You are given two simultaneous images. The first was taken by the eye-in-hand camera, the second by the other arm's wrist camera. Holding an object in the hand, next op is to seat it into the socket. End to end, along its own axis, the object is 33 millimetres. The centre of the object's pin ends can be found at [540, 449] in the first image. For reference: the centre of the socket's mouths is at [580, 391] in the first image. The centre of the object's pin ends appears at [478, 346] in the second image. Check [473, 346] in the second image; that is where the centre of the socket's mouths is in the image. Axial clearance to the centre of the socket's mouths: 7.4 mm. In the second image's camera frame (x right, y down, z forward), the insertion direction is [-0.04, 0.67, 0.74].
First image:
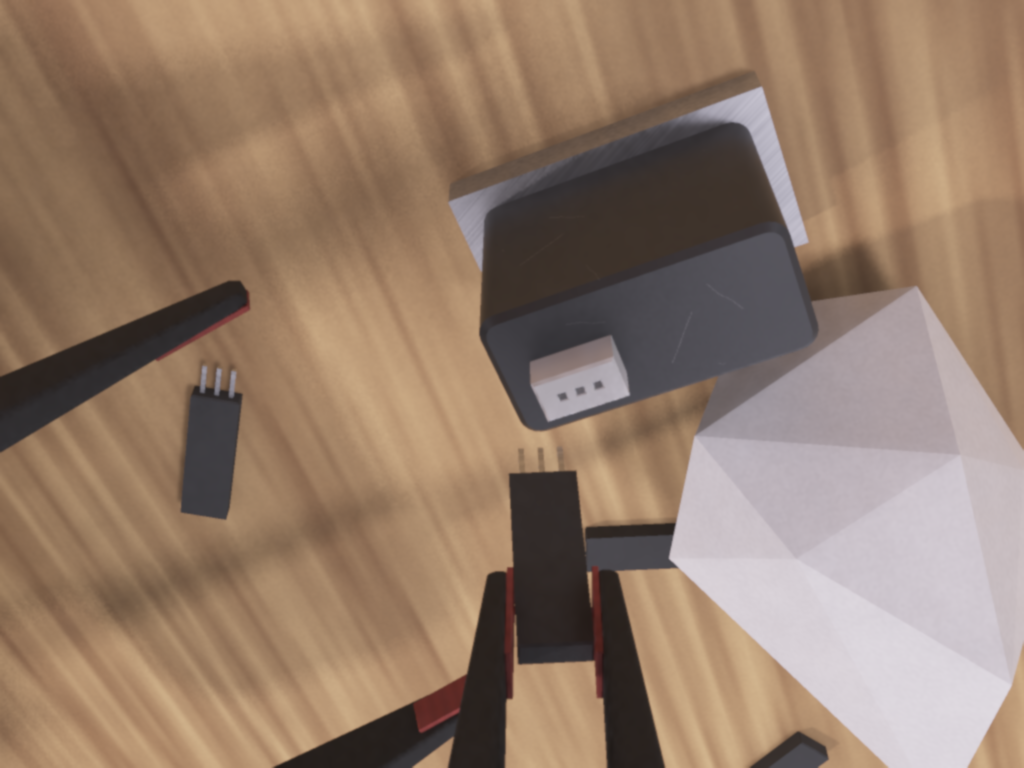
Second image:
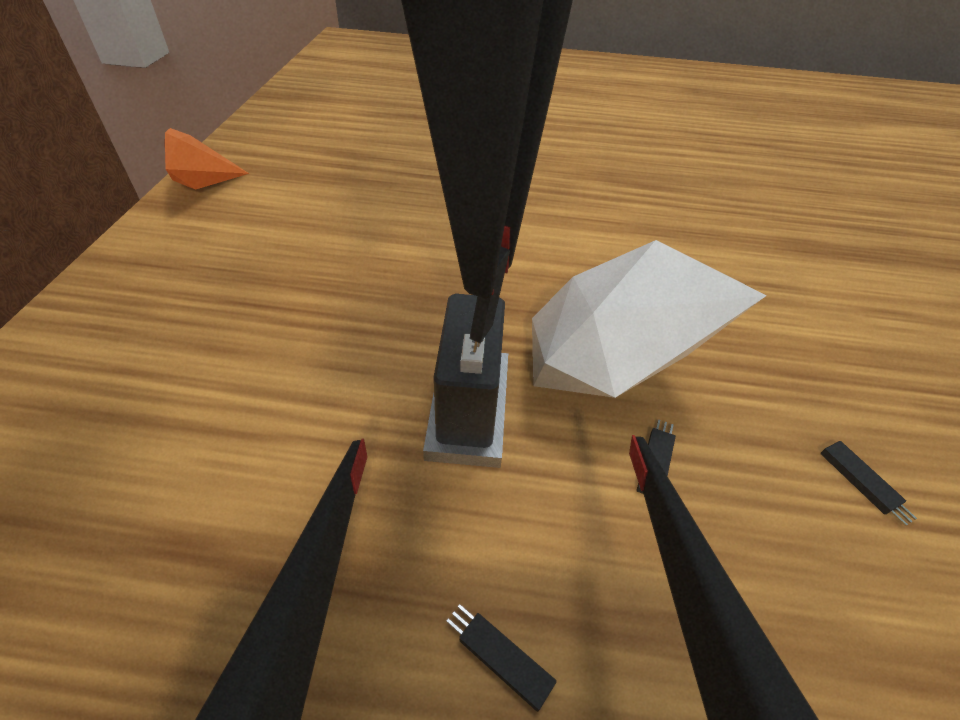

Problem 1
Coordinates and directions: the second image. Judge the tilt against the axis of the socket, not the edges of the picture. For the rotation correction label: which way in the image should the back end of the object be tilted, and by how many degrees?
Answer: Left, 6°

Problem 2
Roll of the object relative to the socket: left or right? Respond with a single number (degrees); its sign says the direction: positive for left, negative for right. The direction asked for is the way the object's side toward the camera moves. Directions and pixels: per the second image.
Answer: 20

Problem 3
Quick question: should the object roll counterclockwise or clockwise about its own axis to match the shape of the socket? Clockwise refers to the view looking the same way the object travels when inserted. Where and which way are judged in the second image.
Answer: Counterclockwise

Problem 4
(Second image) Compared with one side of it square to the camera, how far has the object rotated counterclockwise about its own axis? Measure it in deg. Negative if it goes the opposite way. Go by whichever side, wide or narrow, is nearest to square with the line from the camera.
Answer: -16

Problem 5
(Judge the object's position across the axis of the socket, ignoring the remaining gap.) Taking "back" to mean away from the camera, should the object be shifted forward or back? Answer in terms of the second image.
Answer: back

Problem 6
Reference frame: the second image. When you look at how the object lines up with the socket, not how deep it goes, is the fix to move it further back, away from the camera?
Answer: Yes
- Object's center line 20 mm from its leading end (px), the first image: [549, 563]
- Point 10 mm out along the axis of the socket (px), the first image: [583, 435]
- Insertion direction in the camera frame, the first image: [0.00, -0.56, 0.83]
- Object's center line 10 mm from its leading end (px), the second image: [483, 322]
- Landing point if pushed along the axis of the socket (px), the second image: [477, 362]
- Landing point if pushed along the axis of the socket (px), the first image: [539, 416]
